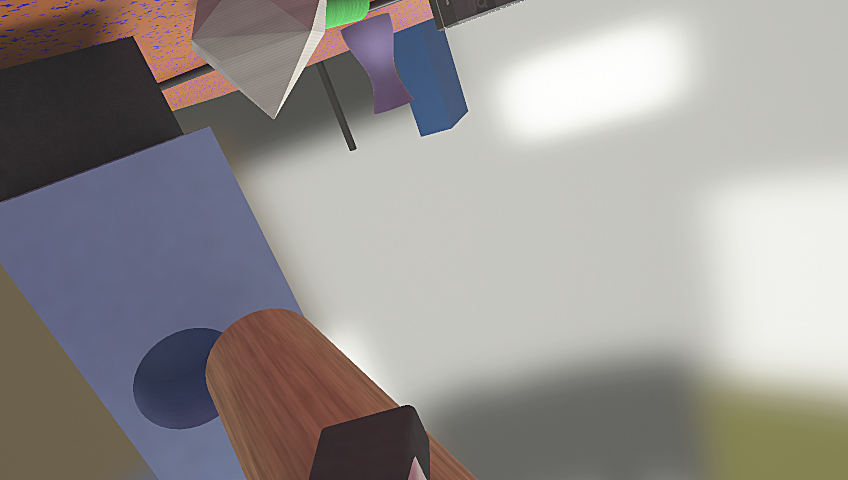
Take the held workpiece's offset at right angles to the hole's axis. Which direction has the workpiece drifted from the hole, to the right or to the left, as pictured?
It has drifted to the right.
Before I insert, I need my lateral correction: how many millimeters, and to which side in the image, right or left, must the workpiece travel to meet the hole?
12.1 mm, left
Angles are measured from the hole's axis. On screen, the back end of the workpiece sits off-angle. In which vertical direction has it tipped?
Down
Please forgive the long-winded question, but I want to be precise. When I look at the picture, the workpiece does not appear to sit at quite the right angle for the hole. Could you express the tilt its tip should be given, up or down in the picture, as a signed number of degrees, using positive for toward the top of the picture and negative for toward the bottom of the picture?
-5.1°
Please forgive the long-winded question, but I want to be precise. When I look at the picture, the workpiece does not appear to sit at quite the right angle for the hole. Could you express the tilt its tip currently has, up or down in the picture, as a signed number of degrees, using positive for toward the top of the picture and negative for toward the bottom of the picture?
+5.1°
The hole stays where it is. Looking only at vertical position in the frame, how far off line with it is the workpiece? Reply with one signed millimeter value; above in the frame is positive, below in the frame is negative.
+9.8 mm
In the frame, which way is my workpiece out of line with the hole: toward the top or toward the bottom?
top
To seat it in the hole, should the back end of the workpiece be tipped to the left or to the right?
right
